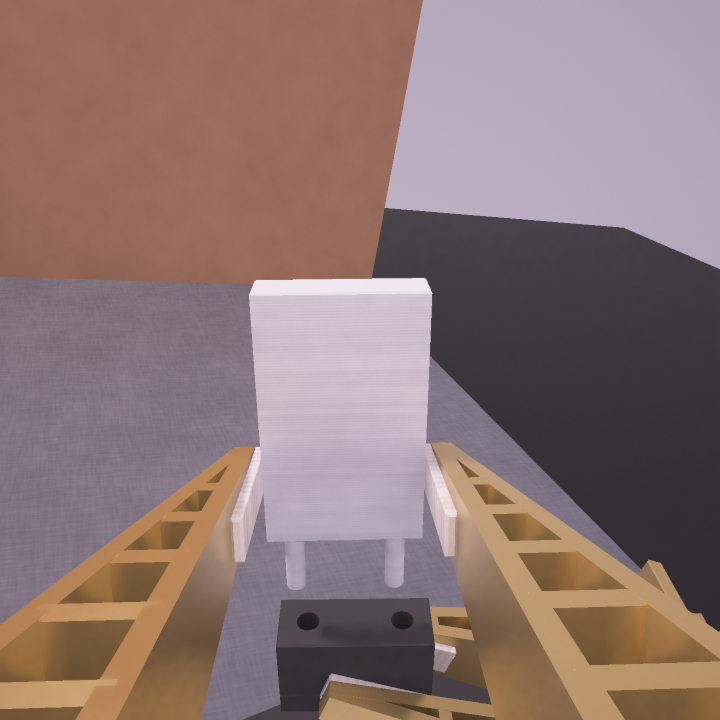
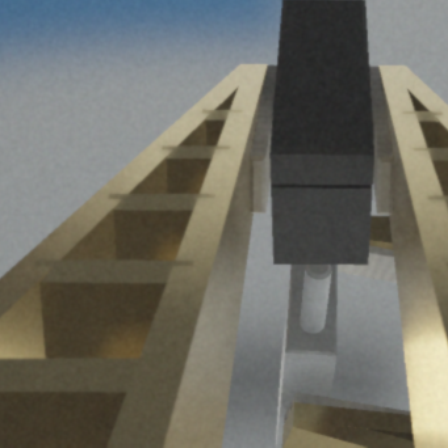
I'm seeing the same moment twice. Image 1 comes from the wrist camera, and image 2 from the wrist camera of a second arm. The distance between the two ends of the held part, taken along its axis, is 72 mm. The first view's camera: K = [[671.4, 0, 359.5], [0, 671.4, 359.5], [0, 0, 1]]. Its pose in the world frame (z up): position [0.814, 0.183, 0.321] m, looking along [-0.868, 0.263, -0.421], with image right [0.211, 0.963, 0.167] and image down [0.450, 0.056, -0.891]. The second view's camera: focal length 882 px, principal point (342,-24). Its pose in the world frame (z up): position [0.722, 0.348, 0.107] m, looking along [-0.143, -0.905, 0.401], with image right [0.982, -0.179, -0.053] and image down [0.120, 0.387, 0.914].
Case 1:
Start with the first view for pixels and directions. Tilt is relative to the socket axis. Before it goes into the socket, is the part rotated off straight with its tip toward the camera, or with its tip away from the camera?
It's rotated with its tip toward the camera.
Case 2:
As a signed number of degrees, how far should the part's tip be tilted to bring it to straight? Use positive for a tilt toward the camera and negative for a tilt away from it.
-4°
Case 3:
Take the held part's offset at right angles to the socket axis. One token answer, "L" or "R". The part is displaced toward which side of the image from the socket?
L
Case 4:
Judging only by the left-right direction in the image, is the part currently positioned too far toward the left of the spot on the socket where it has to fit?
Yes
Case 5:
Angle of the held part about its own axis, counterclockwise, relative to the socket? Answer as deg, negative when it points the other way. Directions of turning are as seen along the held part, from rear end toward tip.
1
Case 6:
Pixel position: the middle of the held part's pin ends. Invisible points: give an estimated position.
(345,584)
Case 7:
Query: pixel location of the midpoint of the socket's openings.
(355,620)
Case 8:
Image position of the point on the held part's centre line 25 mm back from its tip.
(344,494)
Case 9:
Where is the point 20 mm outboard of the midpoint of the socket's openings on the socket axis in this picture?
(354,558)
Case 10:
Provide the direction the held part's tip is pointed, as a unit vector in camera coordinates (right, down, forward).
[0.00, 0.92, 0.40]
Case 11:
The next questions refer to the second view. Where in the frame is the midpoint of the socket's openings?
(321,175)
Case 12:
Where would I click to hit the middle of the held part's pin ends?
(320,213)
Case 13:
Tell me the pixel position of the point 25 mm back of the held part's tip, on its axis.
(310,302)
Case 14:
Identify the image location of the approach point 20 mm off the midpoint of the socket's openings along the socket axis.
(320,254)
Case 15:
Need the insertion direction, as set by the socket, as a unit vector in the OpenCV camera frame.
[0.02, -0.83, -0.55]
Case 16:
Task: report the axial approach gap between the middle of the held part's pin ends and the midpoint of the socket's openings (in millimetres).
11.9
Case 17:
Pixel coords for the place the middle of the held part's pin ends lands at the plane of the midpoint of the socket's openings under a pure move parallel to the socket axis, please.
(321,166)
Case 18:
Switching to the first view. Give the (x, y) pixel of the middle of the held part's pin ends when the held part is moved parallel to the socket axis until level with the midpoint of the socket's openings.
(346,620)
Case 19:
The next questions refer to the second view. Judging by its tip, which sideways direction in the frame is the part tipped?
Right
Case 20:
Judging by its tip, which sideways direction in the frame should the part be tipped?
Left
